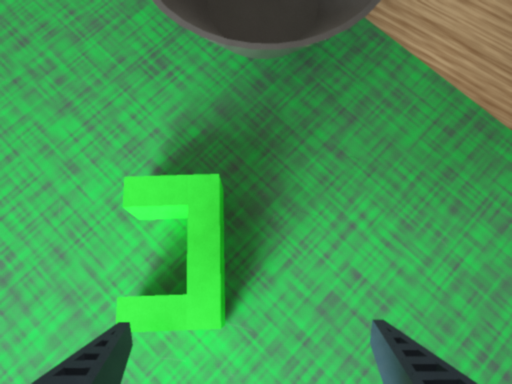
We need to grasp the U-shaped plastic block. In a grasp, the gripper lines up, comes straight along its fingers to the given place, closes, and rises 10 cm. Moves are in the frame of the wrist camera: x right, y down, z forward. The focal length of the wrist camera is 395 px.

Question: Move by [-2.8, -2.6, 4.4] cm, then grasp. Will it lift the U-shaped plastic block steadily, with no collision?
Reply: Yes

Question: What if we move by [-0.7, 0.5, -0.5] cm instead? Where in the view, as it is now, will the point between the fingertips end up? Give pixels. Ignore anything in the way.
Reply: [232, 351]

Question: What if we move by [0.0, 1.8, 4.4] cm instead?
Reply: [252, 337]
